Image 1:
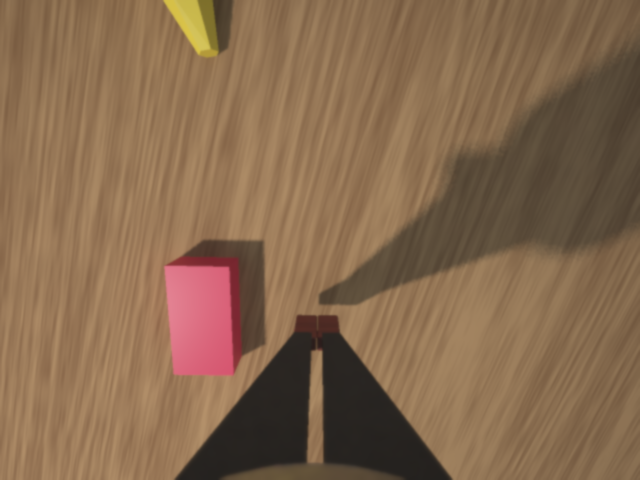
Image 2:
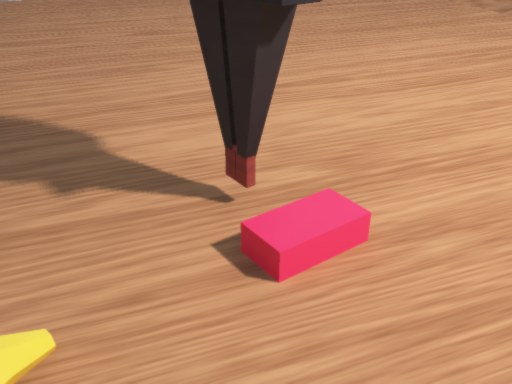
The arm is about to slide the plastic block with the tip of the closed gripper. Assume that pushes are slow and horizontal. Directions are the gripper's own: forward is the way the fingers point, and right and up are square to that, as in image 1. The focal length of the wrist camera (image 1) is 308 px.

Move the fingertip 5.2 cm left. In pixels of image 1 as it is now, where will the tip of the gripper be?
(219, 319)

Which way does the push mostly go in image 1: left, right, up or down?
left

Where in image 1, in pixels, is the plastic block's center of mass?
(206, 315)

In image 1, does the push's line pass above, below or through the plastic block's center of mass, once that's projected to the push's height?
Through it

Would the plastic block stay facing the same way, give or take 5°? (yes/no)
yes
